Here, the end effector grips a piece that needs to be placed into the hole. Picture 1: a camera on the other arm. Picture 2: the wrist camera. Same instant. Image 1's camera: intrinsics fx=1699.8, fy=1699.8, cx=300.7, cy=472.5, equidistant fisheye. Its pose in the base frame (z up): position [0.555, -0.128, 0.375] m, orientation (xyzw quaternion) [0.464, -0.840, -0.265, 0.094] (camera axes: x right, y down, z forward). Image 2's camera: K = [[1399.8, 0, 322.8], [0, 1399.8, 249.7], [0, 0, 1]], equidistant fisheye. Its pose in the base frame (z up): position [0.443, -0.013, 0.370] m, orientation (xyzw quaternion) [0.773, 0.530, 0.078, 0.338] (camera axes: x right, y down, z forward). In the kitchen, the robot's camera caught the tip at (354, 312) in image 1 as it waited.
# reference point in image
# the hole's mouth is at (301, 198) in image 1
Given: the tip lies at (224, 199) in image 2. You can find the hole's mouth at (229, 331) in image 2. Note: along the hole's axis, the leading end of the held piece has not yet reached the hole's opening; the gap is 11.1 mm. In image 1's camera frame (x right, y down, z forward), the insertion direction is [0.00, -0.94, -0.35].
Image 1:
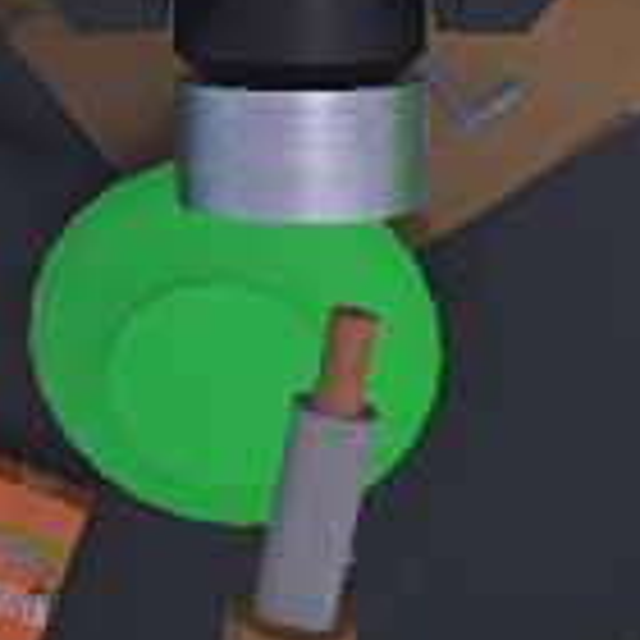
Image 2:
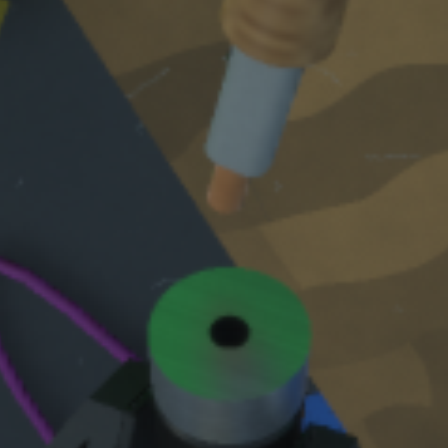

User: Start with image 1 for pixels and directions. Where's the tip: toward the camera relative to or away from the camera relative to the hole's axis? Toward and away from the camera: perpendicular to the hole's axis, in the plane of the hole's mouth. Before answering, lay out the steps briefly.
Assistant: Image 1: tip at (354, 312), hole at (301, 198)
Image 2: tip at (224, 199), hole at (229, 331)
Let g be the gap along the axis, d the offset away from image 1's camera, and s the offset to the right in image 1
s ≈ 4.2 mm
In image 1 it looks 9.2 mm out along the axis: 0.98 g - 0.19 d = 9.2
In image 2 it looks 14.4 mm out along the axis: 0.57 g + 0.77 d + 0.29 s = 14.4
Solving: g = 11.1 mm, d = 8.9 mm
Answer: away

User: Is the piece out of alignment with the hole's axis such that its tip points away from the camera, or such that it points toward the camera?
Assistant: toward
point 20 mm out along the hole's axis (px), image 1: (301, 455)
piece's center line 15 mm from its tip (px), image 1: (320, 482)
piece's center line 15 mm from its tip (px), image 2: (252, 109)
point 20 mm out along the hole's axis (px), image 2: (231, 216)
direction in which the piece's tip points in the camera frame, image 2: [-0.24, 0.58, 0.78]
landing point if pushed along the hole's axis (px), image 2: (224, 261)
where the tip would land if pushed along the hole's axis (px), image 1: (356, 176)
